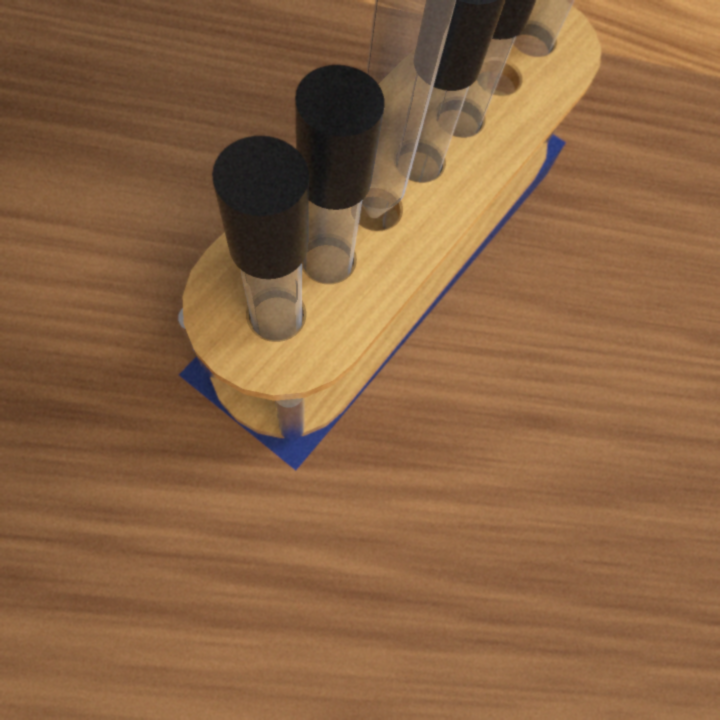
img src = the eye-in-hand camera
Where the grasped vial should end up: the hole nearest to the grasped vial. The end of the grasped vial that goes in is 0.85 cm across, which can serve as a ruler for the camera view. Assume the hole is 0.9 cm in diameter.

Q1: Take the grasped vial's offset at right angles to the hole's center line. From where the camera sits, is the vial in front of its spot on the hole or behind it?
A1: in front
